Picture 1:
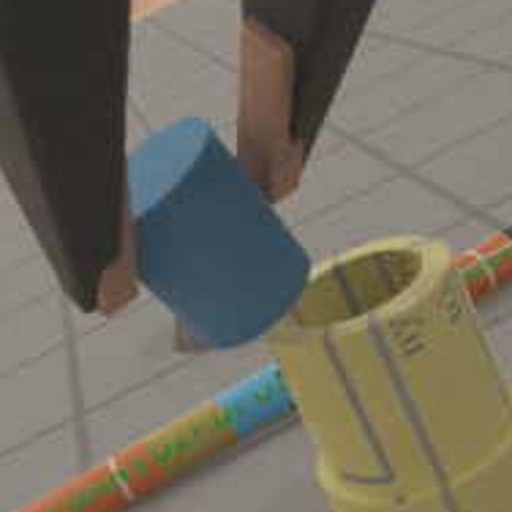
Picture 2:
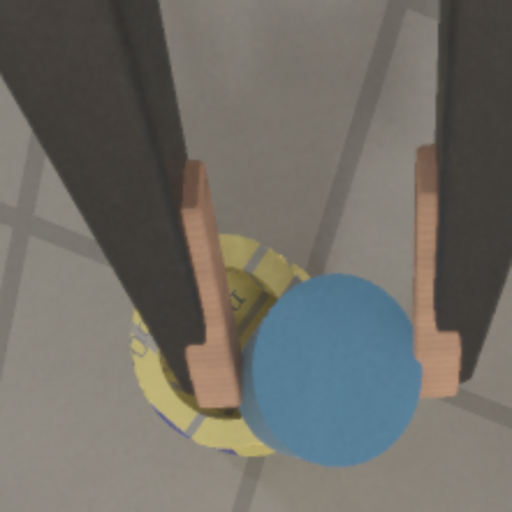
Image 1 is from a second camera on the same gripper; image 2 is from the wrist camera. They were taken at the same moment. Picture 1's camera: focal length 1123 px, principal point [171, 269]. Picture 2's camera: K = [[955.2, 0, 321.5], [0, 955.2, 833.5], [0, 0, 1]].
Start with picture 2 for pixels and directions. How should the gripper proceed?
Tilt the grasped item's back end 16° left, pivoting on its leading end. Shift the grasped item 12.1 mm left and 6.1 mm up in the image. Then guide it straight in.
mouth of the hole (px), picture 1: [352, 286]
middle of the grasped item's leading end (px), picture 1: [255, 297]
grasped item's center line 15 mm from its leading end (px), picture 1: [192, 228]
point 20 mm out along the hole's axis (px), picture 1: [298, 168]
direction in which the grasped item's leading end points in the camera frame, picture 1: [0.63, 0.66, 0.41]
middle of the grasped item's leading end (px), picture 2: [299, 387]
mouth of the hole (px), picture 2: [224, 345]
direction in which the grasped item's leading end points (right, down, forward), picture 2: [-0.22, -0.36, 0.91]
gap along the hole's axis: 4.8 mm
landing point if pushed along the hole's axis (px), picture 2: [301, 388]
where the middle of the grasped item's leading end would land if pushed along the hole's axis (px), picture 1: [268, 324]
